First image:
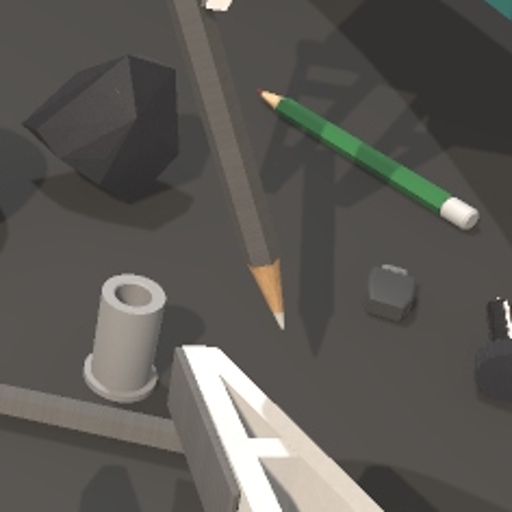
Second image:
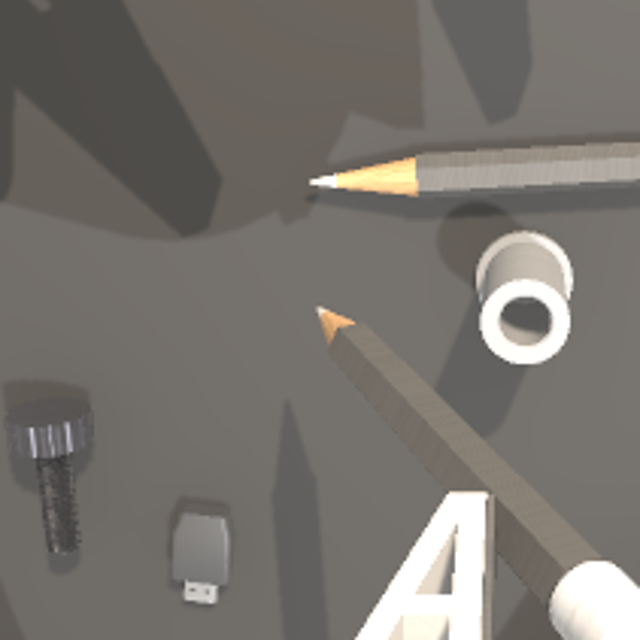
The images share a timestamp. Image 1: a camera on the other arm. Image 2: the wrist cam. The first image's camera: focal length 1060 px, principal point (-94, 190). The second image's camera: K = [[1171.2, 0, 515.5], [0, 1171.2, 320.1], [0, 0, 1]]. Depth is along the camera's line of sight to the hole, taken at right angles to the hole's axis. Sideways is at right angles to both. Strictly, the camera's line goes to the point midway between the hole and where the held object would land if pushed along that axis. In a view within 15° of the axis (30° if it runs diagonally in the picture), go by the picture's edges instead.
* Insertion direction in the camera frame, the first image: [-0.01, 0.83, 0.55]
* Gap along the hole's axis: 3 mm
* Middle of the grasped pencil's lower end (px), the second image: (319, 310)
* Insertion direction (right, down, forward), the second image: [0.00, -0.31, 0.95]
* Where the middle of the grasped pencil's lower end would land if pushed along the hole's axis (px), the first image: (280, 334)
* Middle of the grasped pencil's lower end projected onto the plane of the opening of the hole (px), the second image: (321, 306)
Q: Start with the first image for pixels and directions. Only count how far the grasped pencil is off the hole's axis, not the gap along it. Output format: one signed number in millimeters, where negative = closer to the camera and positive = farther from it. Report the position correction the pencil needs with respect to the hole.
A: 3
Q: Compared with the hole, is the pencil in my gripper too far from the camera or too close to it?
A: It's too close to the camera.
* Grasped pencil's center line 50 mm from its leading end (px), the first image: (239, 177)
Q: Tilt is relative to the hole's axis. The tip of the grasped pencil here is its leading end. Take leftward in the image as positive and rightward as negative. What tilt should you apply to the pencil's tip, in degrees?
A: 24°
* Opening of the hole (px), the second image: (525, 322)
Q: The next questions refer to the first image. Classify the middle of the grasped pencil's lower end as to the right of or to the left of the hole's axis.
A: Right
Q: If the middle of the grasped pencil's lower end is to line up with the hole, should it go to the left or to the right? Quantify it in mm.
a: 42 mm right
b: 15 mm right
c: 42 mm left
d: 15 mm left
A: c
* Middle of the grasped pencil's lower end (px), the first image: (282, 327)
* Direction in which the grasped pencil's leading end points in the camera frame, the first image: [0.37, 0.84, 0.39]
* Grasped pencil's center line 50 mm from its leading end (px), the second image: (397, 393)
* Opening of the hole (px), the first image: (133, 293)
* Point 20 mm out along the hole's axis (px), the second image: (526, 355)
